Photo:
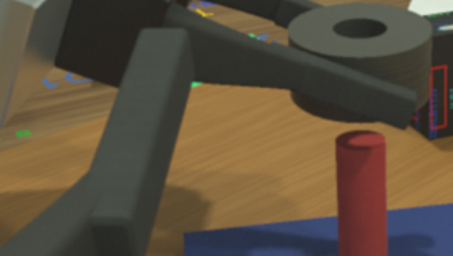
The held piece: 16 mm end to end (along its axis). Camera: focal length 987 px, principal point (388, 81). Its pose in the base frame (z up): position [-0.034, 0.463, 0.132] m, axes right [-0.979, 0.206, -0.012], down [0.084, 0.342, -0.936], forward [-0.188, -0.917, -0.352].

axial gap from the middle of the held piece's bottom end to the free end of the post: 9.8 mm

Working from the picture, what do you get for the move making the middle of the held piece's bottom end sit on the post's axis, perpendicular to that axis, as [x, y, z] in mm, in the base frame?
[1.3, 5.4, 0.0]
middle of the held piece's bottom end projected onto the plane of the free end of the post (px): (361, 130)
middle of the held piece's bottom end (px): (360, 91)

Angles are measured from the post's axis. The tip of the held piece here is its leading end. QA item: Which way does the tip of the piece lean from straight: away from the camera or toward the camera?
The tip leans 4° away from the camera.
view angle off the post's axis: 66°
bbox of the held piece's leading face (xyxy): [290, 63, 430, 124]

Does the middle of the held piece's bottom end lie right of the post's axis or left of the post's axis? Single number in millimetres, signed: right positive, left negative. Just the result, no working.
+0.3

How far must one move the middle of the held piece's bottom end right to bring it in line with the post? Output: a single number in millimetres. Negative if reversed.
-0.3
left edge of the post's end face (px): (335, 140)
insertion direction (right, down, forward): [0.01, 0.94, 0.35]

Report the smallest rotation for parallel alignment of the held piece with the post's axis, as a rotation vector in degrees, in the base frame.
[5, 0, 0]
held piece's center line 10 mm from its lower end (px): (360, 52)

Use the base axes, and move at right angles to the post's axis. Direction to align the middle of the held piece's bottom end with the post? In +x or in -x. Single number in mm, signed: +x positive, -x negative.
+1.3
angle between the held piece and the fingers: 69°

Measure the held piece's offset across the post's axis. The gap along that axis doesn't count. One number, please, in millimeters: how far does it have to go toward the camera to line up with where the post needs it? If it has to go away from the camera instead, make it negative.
+5.6 mm

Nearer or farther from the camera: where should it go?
nearer
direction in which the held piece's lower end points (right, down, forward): [-0.01, 0.91, 0.42]

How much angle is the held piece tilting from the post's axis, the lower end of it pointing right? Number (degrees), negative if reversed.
-1
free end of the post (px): (360, 139)
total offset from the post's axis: 5.6 mm
